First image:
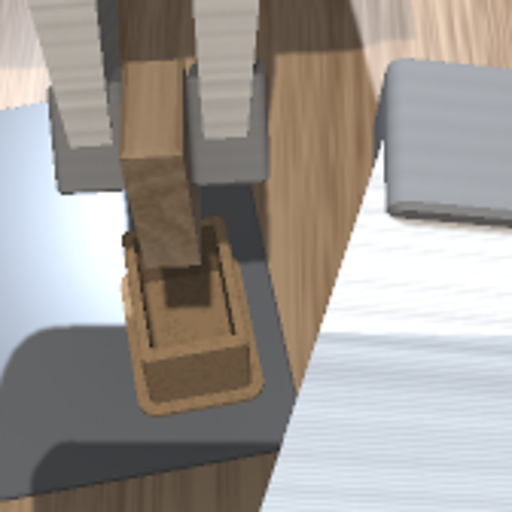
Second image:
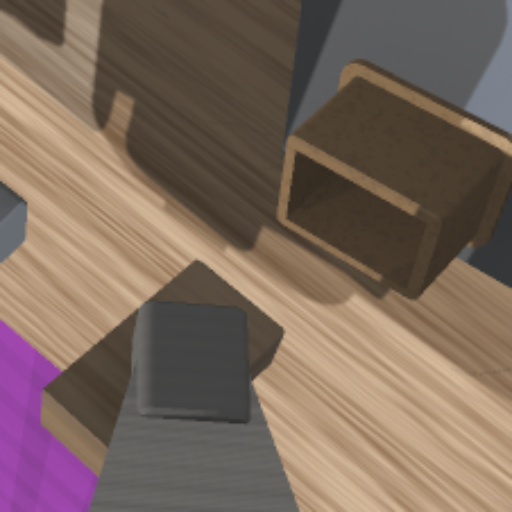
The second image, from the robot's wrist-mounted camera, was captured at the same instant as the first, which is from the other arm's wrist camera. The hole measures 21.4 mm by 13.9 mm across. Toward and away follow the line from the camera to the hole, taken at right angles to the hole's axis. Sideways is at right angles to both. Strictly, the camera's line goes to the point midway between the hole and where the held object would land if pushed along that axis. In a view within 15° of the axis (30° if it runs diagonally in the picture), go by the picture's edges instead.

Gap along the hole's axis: 22.7 mm
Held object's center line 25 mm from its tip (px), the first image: [155, 125]
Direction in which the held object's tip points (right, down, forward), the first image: [-0.01, 0.40, 0.91]
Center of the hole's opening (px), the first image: [183, 285]

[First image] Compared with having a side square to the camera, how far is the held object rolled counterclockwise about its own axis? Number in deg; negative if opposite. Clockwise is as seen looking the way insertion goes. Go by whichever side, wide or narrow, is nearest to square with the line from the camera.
-10
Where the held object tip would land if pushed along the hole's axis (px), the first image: [185, 299]
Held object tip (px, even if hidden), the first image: [174, 223]

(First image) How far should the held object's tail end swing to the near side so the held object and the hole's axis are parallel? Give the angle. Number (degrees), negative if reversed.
-2
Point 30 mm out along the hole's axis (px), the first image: [167, 180]

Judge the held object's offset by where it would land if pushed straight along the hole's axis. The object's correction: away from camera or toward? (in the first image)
Away from the camera.
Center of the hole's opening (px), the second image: [351, 220]

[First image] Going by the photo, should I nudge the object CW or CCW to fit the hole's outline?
Nudge it 9° CCW.
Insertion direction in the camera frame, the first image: [-0.03, 0.43, 0.90]
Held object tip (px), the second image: [238, 308]
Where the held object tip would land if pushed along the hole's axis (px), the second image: [336, 212]
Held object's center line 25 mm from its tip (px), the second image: [109, 423]
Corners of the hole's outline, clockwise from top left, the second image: [295, 149], [427, 223], [406, 290], [285, 218]
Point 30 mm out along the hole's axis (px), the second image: [219, 352]
